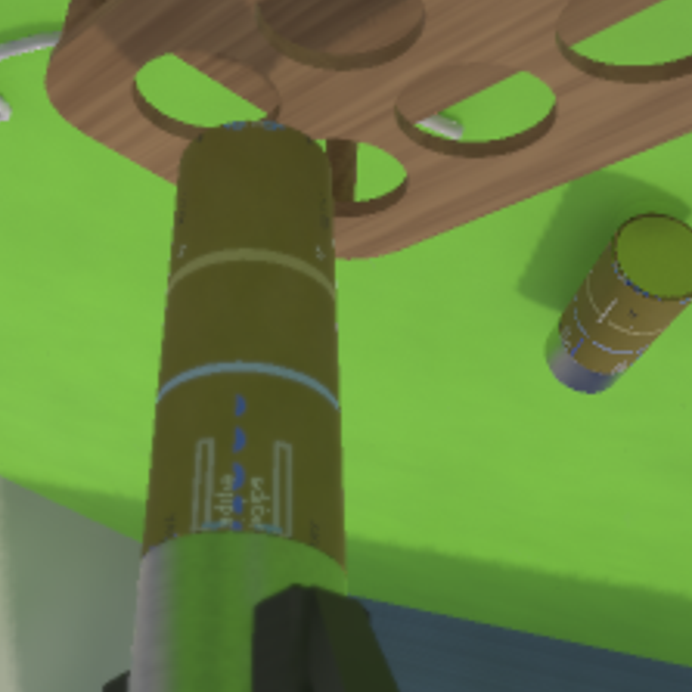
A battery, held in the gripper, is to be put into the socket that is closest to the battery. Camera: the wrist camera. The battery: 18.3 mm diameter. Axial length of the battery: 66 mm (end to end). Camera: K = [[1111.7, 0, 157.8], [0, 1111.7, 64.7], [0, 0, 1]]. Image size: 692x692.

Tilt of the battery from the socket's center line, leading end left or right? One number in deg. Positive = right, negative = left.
-3
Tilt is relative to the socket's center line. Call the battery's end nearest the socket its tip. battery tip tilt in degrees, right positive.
-3
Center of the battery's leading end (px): (254, 170)
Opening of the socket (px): (205, 99)
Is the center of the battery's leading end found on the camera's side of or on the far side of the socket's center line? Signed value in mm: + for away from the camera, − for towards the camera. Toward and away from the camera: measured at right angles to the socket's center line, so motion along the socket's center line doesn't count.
-0.4
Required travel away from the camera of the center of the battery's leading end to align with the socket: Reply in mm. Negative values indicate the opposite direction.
0.4
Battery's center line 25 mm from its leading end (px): (249, 351)
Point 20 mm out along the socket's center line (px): (184, 236)
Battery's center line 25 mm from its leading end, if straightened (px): (232, 366)
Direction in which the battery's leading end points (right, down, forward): [0.09, -0.68, 0.73]
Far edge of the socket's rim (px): (201, 142)
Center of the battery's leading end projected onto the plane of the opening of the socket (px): (262, 105)
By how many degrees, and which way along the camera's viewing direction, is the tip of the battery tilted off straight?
8° away from the camera
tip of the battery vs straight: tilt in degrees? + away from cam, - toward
+8°
